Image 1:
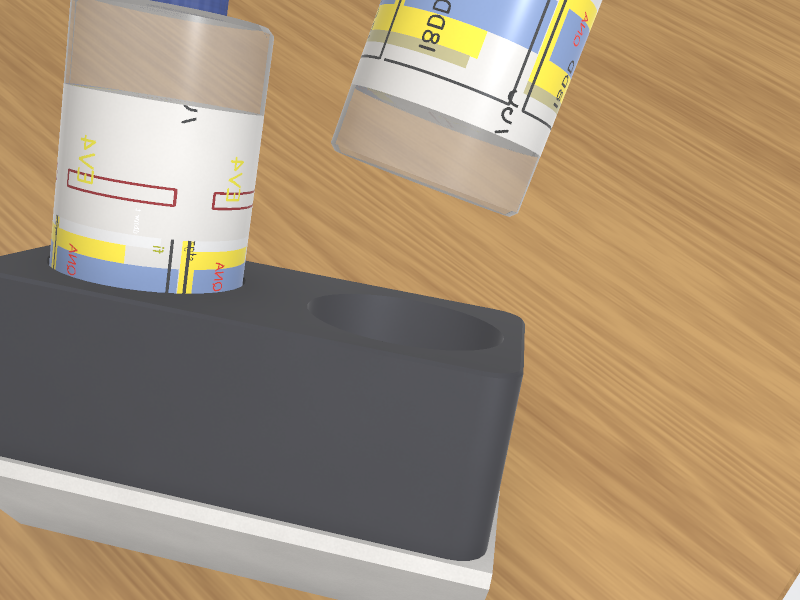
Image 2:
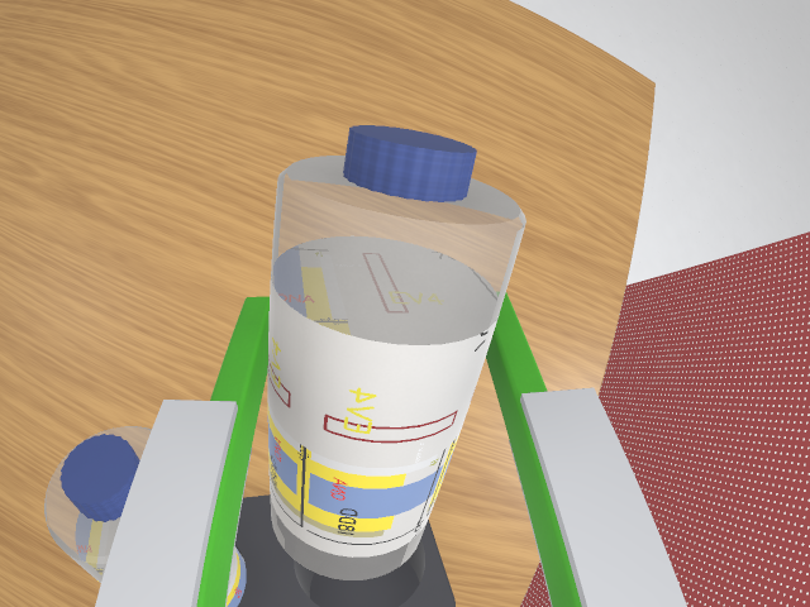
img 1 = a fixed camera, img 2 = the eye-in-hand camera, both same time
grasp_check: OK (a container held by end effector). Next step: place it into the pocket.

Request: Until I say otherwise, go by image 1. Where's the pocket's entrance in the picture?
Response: (405, 319)
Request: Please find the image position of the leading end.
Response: (422, 183)
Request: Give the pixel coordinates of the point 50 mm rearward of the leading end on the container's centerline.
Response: (478, 34)
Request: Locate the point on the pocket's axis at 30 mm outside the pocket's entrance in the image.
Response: (420, 232)
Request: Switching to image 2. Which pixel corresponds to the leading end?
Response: (347, 517)
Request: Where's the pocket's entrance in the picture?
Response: (359, 557)
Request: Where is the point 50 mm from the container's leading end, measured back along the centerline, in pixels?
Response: (360, 437)
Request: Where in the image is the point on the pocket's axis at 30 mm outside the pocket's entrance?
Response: (355, 532)
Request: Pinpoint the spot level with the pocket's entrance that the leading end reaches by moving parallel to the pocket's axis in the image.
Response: (354, 558)
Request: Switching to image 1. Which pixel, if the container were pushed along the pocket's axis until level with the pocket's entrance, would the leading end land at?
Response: (399, 318)
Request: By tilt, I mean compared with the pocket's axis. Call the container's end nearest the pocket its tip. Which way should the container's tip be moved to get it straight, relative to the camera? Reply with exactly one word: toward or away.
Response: away
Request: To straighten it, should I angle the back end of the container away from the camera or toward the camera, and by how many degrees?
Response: Toward the camera, 3 degrees
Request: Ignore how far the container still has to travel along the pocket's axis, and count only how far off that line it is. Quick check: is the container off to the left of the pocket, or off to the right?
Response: It's off to the left.
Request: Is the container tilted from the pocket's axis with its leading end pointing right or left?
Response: left
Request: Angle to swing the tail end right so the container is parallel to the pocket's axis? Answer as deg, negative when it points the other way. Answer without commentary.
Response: -11
